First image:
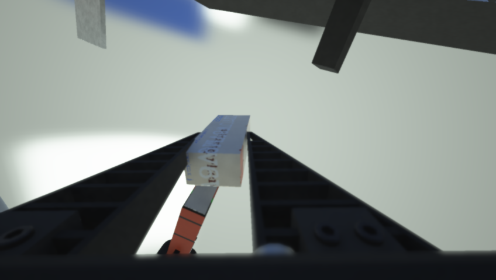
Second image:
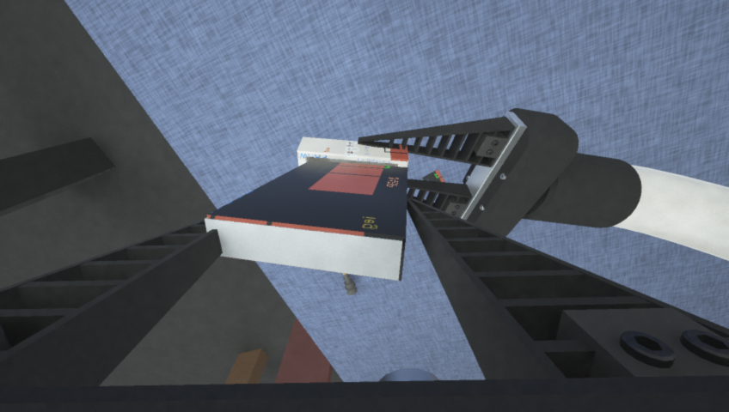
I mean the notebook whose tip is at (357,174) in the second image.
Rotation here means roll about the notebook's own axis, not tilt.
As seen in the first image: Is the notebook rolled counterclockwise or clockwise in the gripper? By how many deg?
3.5° counterclockwise
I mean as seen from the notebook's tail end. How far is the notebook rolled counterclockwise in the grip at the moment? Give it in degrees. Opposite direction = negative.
-3.5
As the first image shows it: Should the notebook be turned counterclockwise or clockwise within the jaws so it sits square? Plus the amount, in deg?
3.5° clockwise
